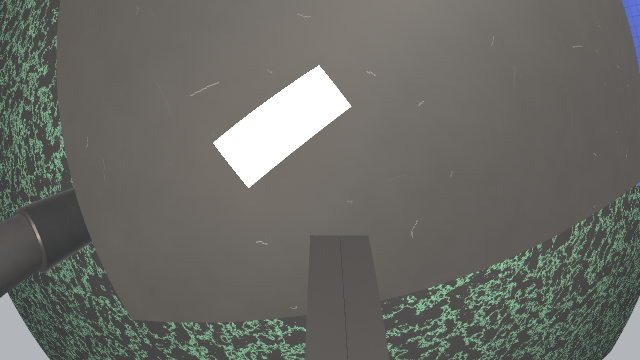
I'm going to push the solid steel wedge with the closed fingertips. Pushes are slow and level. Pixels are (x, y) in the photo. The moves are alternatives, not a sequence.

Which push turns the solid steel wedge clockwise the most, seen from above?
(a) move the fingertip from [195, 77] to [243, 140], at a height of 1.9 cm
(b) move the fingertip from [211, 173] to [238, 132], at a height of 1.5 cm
(b)

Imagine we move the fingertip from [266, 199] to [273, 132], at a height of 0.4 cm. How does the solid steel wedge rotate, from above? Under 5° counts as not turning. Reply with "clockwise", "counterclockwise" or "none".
clockwise

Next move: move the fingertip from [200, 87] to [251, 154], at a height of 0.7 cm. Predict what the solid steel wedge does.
It slides, and turns counterclockwise by about 45° (seen from above).
